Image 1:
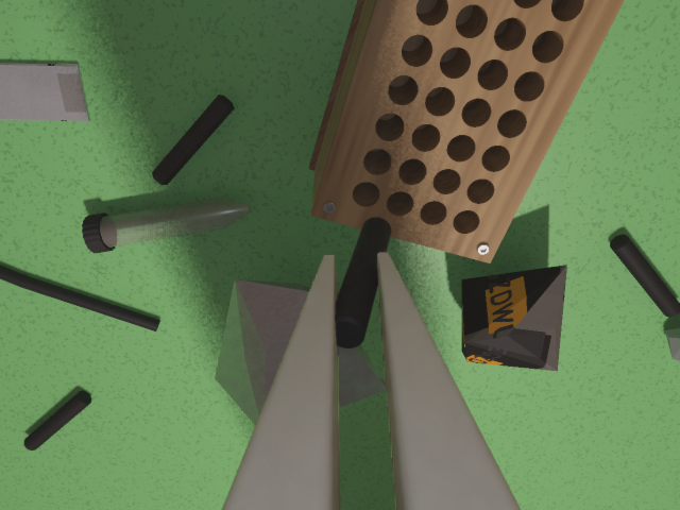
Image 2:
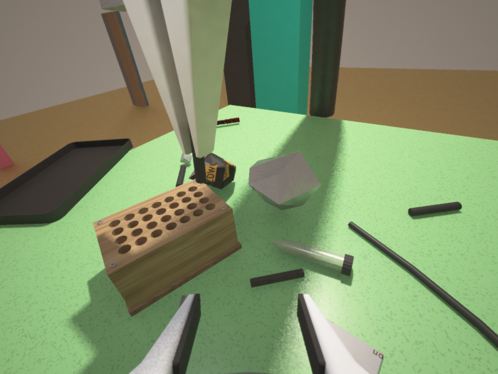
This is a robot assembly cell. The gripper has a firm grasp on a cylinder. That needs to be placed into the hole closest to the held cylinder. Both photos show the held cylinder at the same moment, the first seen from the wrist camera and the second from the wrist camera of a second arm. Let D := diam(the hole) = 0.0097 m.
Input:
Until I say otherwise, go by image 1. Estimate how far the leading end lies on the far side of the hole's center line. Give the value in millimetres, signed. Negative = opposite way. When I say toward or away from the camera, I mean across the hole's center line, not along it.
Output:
-1.4

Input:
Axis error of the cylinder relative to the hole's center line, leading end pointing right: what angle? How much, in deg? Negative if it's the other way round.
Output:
10.7

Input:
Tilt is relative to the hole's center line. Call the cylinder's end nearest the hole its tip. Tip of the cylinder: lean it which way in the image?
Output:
Left

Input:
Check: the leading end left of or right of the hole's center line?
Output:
right

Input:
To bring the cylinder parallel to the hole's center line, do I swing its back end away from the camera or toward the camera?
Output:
away

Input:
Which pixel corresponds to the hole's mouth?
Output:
[366, 194]

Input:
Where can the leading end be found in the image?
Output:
[377, 229]

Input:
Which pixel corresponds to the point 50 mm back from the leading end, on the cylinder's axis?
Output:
[348, 322]

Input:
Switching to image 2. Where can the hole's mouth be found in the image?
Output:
[210, 206]

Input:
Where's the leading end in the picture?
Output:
[201, 180]

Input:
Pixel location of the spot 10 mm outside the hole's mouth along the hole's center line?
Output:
[208, 198]

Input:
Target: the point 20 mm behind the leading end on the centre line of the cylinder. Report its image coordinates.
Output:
[199, 162]

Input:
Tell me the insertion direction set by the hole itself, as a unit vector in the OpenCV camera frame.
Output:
[0.09, 0.82, 0.57]

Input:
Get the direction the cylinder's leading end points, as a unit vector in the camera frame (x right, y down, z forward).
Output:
[-0.05, 0.73, 0.68]

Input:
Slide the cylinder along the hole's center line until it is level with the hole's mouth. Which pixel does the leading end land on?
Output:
[207, 206]

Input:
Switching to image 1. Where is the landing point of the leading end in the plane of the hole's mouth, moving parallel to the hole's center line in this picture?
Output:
[372, 190]
